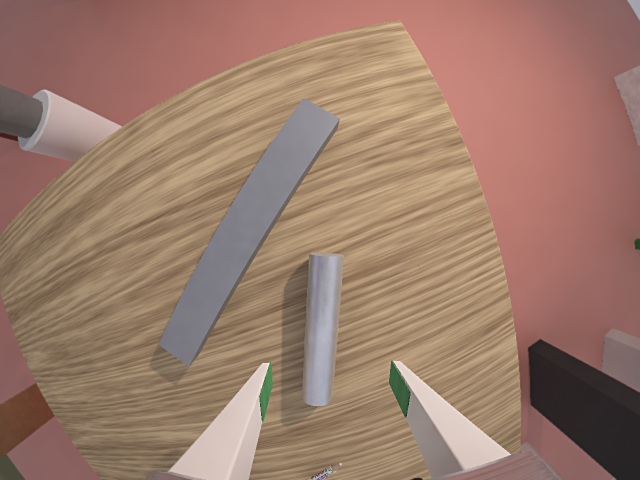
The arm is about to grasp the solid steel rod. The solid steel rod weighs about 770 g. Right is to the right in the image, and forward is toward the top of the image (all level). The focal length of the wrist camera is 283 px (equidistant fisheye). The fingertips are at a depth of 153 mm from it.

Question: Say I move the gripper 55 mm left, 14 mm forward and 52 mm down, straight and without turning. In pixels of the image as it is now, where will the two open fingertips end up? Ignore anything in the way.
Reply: [211, 320] and [300, 324]

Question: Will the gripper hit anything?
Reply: No

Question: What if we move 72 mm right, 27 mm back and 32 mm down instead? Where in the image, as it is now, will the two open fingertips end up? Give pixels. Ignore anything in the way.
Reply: [379, 381] and [463, 371]

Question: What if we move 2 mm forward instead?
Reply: [272, 370] and [390, 368]

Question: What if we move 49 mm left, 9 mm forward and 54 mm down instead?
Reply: [220, 325] and [309, 328]

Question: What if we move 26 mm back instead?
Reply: [274, 408] and [386, 406]

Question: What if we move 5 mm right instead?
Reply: [279, 374] and [397, 371]

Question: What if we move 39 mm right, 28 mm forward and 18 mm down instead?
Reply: [337, 320] and [442, 315]

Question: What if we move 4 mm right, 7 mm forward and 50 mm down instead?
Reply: [287, 332] and [380, 331]
